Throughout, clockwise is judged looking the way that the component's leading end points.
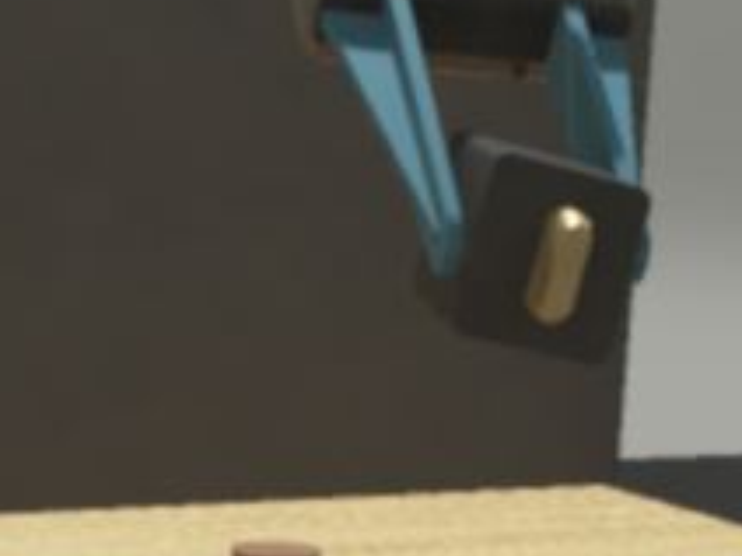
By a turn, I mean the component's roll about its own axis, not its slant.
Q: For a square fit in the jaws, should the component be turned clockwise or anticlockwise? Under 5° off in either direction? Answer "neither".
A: Clockwise
